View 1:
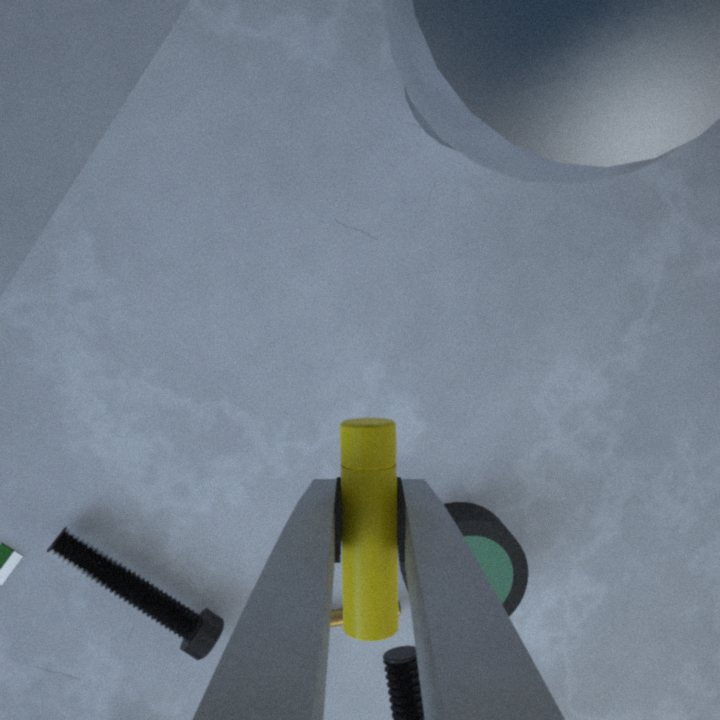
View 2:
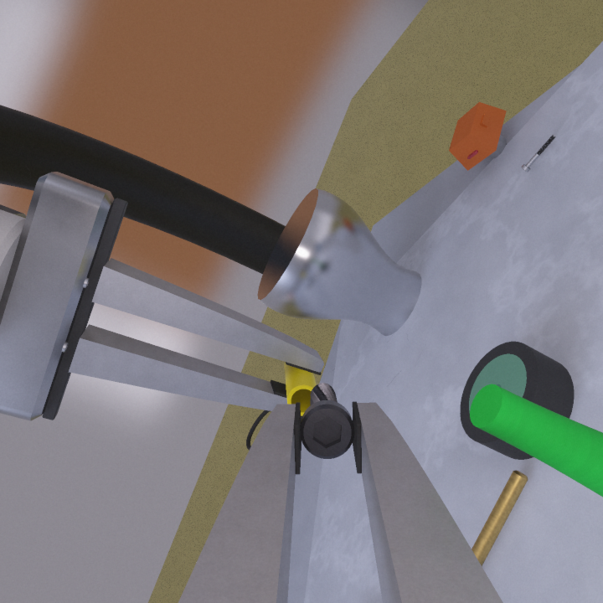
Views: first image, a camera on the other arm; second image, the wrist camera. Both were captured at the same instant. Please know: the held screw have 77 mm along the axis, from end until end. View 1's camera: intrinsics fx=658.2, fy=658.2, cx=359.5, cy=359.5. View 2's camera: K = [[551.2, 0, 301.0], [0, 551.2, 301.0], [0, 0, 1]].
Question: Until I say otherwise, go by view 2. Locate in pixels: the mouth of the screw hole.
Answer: (303, 400)
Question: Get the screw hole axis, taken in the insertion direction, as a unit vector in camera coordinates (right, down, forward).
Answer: [-0.05, -0.18, 0.98]
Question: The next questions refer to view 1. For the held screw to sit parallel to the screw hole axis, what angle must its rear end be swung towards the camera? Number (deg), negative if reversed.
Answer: -8
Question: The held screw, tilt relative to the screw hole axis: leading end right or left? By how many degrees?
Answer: Left, 9 deg
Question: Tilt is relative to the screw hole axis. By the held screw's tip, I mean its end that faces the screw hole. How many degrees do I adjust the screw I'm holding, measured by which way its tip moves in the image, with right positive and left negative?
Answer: 9°
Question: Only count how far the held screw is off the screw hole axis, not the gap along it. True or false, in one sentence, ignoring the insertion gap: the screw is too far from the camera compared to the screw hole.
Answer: True, it is too far from the camera.
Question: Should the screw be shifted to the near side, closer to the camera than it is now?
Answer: Yes
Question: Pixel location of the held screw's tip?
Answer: (401, 652)
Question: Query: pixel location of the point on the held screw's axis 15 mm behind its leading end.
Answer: (409, 703)
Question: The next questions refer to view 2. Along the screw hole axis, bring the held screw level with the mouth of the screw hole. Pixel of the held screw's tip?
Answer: (321, 388)
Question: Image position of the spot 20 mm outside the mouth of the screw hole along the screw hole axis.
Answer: (305, 416)
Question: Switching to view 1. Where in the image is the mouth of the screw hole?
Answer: (370, 628)
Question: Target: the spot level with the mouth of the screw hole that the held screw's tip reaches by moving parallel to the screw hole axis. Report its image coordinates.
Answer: (401, 619)
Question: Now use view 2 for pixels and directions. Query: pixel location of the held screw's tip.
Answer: (322, 395)
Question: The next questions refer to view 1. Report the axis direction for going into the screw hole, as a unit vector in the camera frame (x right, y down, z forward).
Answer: [-0.01, -1.00, -0.05]
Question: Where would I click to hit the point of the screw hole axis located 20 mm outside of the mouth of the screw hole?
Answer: (371, 695)
